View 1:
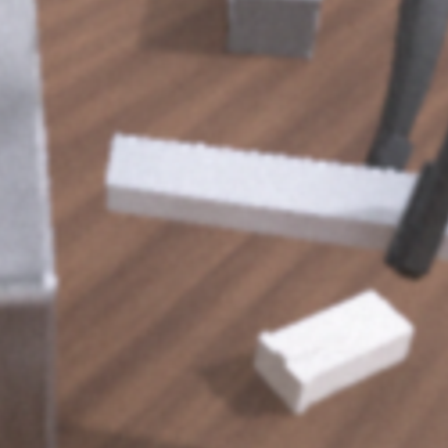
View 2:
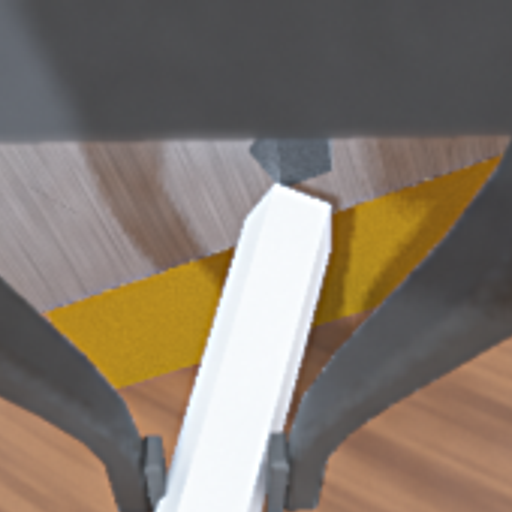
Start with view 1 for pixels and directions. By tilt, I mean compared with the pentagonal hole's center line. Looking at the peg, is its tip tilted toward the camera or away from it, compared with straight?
away

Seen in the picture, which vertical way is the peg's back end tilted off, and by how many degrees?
Down, 9.6°

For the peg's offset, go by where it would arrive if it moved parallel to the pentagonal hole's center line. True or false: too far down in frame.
True

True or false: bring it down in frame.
False

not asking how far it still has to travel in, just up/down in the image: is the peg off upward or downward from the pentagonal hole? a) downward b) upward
a
